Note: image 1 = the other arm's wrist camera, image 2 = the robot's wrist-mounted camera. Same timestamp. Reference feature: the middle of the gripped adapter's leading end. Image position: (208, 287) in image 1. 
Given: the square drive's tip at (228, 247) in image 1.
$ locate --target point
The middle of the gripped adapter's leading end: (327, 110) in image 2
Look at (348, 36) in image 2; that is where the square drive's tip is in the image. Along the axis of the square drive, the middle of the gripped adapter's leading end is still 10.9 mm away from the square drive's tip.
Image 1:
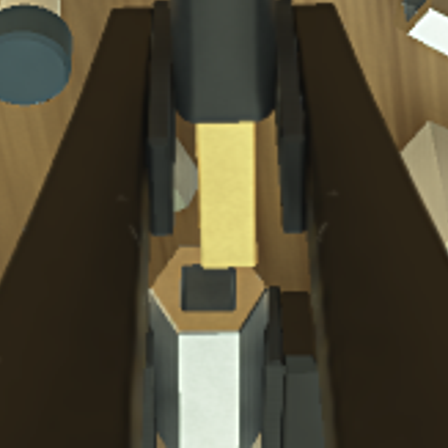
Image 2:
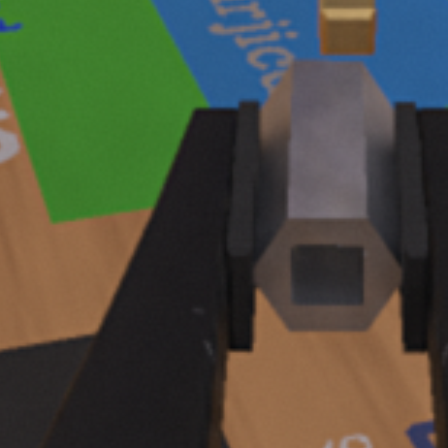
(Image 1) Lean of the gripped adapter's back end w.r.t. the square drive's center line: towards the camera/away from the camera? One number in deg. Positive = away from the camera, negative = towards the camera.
-5
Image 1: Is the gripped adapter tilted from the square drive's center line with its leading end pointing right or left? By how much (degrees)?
Right, 1 degree
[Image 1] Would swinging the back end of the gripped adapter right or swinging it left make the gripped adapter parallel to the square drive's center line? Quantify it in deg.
Right, 1 degree
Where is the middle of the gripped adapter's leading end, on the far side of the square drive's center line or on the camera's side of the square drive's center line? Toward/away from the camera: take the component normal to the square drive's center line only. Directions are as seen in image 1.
Far side
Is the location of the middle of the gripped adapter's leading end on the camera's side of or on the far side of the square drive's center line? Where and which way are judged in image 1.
Far side
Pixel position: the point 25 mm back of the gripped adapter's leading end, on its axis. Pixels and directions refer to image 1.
(208, 414)
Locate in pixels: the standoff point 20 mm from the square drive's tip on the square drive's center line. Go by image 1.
(230, 341)
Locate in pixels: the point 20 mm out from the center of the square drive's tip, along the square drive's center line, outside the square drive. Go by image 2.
(354, 154)
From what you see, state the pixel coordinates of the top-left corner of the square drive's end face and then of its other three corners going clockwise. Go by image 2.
(324, 17), (371, 16), (371, 55), (324, 55)
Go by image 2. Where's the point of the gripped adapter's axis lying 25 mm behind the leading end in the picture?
(327, 259)
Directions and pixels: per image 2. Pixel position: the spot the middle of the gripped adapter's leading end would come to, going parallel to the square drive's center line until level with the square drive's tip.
(325, 48)
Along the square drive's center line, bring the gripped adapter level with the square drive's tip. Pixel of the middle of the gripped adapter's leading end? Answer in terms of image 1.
(206, 235)
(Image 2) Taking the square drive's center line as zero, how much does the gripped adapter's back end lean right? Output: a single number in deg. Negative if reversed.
-1
